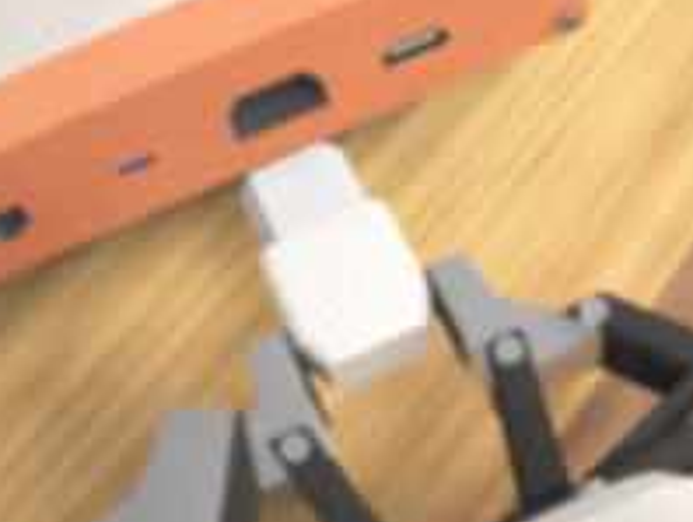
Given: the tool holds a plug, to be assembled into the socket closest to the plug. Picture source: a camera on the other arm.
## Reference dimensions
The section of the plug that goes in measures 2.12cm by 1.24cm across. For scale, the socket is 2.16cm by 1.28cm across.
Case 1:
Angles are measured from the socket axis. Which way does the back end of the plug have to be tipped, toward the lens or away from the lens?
Toward the lens

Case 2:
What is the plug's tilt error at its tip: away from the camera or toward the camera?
The tip is off by 3° toward the camera.

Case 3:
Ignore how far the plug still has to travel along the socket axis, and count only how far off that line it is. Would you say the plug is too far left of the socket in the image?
Yes

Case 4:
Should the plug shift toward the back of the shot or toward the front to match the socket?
Toward the back

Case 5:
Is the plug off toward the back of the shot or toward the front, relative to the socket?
Toward the front
